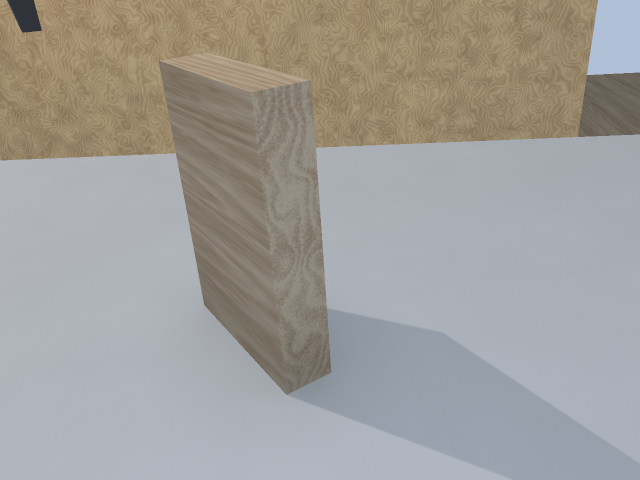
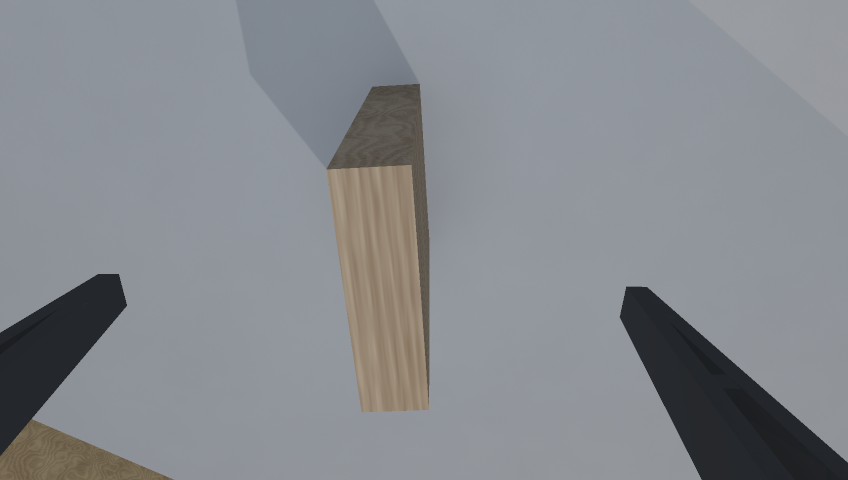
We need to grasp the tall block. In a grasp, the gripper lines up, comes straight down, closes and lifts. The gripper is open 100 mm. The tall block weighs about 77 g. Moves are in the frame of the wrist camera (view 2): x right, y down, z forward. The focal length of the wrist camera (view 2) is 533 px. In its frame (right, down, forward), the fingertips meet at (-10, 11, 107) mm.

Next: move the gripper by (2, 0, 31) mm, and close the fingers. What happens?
It's held firmly, and lifts cleanly.

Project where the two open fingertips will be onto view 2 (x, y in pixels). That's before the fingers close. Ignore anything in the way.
(197, 279) and (583, 288)

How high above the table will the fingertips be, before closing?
92 mm
